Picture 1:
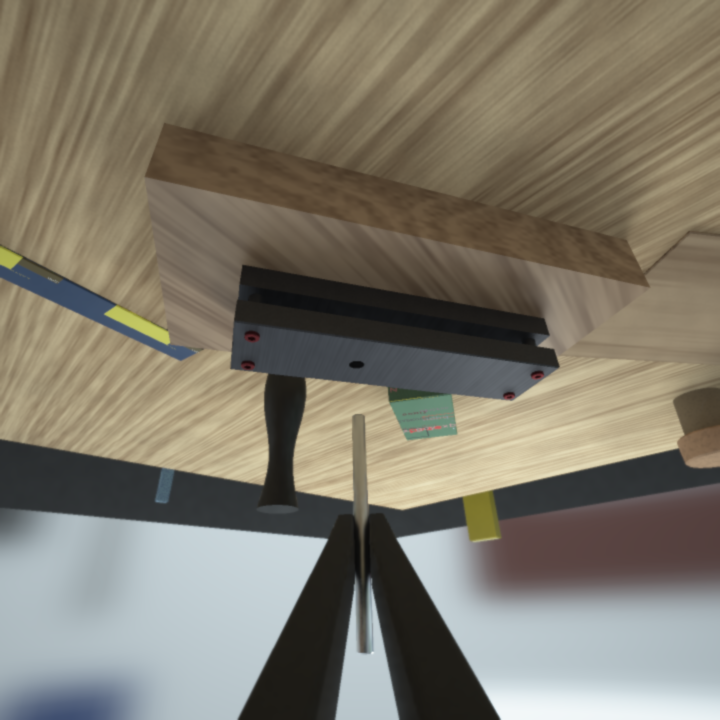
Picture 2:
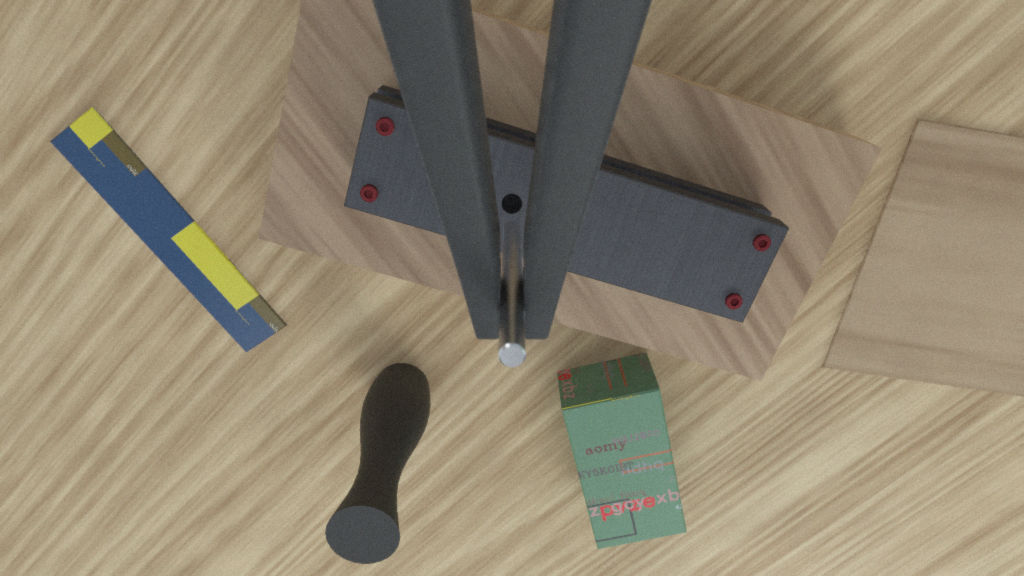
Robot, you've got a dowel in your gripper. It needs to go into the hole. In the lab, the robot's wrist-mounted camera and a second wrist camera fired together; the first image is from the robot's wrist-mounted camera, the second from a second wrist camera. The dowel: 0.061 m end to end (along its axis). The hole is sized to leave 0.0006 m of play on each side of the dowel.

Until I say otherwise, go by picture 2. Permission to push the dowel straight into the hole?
Yes. It's lined up and straight, so slide it straight in.

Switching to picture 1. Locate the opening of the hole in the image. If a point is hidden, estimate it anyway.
[356, 364]

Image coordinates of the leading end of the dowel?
[358, 416]

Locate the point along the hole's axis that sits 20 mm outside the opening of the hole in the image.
[358, 420]

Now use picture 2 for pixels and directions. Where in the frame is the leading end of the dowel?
[512, 228]

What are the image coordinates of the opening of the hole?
[511, 203]

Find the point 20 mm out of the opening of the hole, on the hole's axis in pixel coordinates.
[512, 229]

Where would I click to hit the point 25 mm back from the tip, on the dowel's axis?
[512, 268]

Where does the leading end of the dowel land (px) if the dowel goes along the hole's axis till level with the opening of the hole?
[511, 205]

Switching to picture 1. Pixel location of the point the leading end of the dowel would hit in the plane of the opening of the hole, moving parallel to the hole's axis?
[356, 365]

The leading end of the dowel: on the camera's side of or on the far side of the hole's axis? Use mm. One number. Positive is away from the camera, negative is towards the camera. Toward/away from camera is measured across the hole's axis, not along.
0.5
